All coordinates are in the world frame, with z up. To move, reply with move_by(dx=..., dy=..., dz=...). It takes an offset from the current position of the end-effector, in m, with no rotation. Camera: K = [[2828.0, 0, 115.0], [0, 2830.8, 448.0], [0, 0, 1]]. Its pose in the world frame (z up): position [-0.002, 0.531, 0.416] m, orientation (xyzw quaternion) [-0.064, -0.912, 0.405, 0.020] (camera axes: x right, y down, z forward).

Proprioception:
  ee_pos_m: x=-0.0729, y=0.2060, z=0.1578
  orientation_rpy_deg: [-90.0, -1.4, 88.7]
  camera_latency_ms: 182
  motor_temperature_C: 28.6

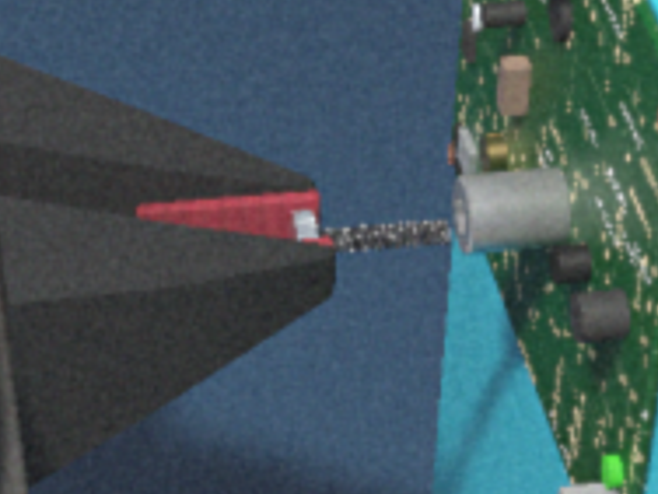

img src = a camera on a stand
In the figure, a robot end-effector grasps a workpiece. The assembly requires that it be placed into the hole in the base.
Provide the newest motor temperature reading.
28.6 C
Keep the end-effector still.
move_by(dx=0.0000, dy=0.0000, dz=0.0000)
